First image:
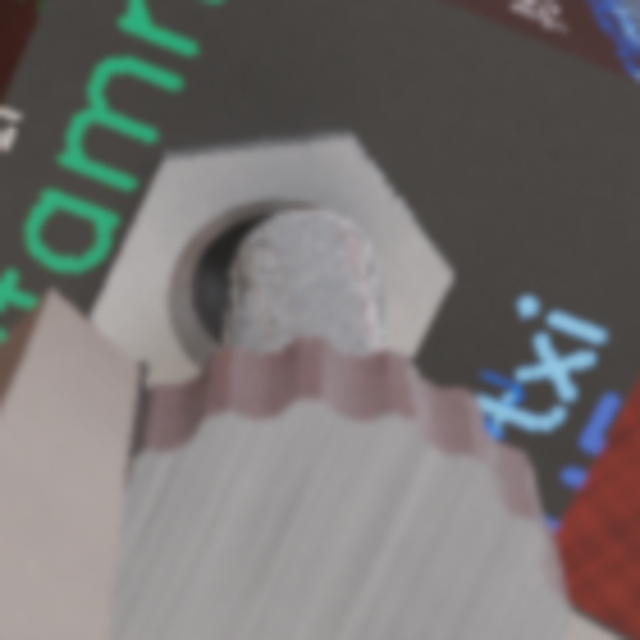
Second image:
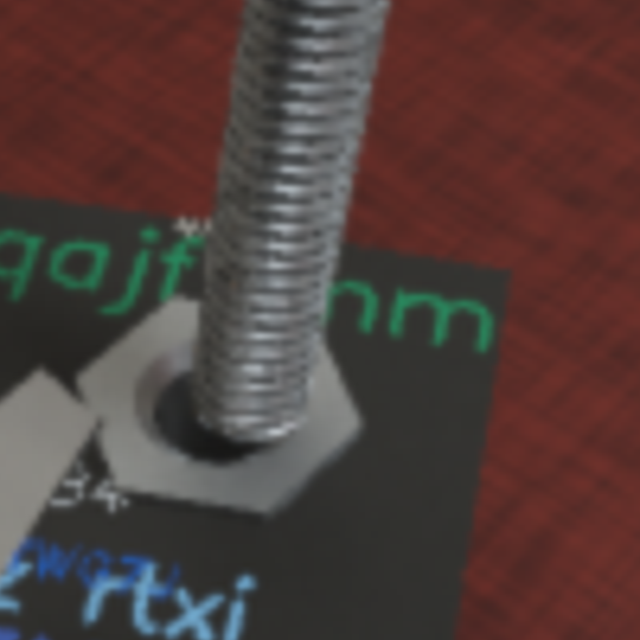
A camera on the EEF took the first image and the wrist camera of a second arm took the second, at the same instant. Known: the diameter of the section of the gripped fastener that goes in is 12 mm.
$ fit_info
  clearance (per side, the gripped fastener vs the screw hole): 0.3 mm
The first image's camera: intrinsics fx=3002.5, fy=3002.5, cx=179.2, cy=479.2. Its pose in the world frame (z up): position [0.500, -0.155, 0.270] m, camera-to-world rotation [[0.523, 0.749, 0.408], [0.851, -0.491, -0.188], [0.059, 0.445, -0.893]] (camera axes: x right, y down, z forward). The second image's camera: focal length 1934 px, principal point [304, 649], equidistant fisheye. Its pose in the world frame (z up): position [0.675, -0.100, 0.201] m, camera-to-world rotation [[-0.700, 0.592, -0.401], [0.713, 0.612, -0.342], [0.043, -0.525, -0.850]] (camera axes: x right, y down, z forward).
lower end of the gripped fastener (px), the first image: [306, 280]
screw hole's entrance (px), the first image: [271, 297]
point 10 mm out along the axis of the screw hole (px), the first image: [283, 349]
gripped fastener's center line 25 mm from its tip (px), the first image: [306, 374]
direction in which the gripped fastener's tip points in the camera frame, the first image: [0.04, -0.33, 0.94]
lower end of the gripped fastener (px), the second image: [247, 400]
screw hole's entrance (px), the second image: [217, 400]
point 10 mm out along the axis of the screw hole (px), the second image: [218, 333]
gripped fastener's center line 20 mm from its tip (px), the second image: [274, 242]
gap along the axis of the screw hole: 0.2 cm
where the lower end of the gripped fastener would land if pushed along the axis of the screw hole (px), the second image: [246, 415]
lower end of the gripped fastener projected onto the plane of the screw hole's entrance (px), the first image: [303, 269]
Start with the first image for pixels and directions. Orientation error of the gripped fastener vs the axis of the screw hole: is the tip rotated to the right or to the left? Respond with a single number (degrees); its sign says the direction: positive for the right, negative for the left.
4
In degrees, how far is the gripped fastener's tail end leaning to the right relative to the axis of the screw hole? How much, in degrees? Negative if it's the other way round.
-4
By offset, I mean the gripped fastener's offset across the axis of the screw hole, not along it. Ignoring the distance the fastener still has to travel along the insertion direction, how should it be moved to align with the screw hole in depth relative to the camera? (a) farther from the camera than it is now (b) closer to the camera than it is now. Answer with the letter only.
a
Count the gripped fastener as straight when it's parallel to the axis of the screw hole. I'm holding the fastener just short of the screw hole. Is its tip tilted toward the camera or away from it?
Away from the camera.
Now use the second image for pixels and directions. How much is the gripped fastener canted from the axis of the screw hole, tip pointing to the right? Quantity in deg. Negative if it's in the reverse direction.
-6
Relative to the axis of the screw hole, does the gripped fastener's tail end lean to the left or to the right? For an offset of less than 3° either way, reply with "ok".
right
